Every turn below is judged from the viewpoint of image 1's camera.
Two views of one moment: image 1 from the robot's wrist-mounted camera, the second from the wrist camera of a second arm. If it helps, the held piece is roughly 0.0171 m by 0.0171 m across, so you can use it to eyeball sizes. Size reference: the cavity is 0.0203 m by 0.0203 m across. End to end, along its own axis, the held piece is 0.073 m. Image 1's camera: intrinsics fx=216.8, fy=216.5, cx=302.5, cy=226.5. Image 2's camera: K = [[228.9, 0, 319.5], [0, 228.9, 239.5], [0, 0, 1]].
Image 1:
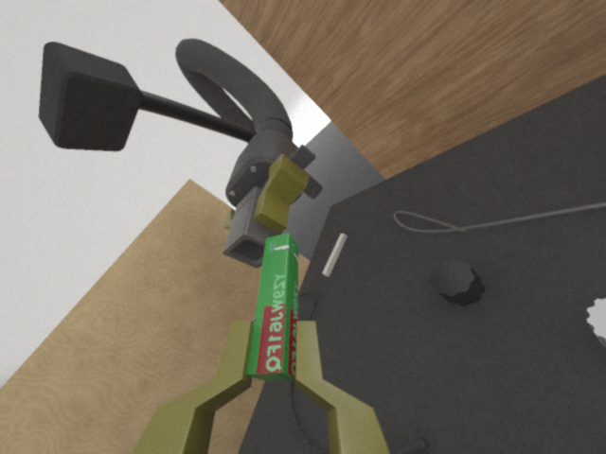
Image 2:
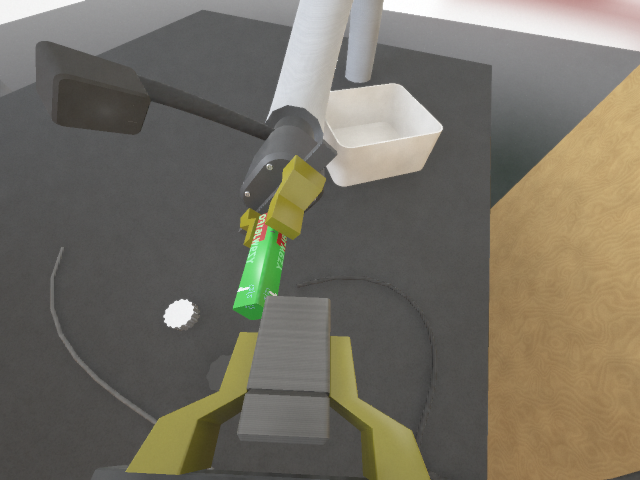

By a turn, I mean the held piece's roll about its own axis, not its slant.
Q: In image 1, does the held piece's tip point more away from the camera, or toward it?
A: away

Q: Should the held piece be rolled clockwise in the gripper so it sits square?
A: yes
